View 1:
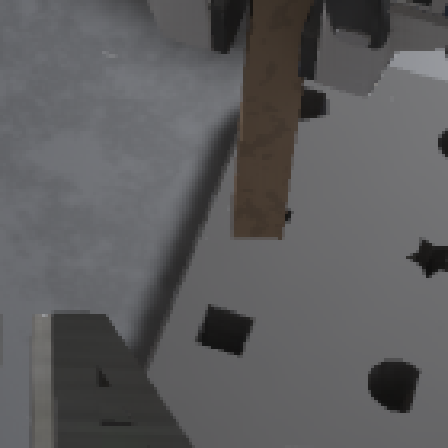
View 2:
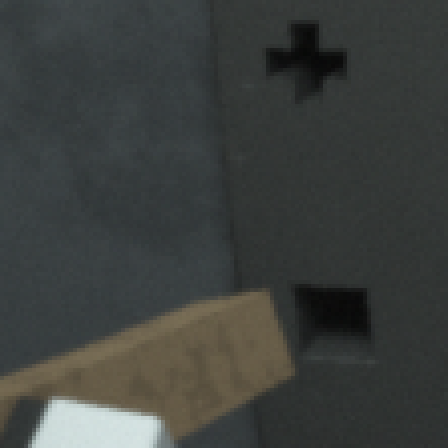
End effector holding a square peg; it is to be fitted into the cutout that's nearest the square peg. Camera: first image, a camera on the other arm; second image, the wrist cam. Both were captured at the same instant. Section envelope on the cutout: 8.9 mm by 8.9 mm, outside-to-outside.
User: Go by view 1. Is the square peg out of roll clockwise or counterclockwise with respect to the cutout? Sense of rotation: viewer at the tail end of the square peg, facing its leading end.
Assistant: counterclockwise
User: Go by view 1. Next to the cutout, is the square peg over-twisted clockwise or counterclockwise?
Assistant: counterclockwise
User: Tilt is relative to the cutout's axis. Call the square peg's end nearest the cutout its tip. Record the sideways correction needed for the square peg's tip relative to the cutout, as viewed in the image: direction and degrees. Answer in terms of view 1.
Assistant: Left, 6°
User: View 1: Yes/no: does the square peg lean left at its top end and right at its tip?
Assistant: yes
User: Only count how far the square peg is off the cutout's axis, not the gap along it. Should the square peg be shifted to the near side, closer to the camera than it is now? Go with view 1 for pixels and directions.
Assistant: Yes
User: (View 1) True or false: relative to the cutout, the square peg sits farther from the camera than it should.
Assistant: True
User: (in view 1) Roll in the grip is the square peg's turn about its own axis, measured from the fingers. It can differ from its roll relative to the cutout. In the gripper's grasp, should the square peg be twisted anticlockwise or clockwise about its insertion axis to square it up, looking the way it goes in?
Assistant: Clockwise
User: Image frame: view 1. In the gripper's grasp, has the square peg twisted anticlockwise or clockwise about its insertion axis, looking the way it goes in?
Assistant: Anticlockwise
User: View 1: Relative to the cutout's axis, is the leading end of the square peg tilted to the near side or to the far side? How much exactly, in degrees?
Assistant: near side, 7 degrees
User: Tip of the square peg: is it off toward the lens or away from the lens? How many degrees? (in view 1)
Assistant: Toward the lens, 7°
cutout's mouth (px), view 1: (224, 330)
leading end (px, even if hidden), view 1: (256, 223)
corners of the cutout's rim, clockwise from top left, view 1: (208, 305), (253, 319), (240, 356), (195, 341)
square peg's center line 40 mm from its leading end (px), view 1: (277, 35)
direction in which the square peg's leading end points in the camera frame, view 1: [0.10, 0.64, 0.76]
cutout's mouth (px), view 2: (332, 323)
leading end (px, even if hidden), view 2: (247, 337)
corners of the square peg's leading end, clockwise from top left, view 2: (203, 306), (267, 294), (292, 368), (227, 378)
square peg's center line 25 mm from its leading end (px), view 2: (103, 404)
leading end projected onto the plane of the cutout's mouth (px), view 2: (324, 260)
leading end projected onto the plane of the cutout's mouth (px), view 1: (235, 298)
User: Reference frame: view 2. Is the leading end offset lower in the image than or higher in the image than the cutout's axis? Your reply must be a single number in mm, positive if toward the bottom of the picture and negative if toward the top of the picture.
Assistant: -7.8
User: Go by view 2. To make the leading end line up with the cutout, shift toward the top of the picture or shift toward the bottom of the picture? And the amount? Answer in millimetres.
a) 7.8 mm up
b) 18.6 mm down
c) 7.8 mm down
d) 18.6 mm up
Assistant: c
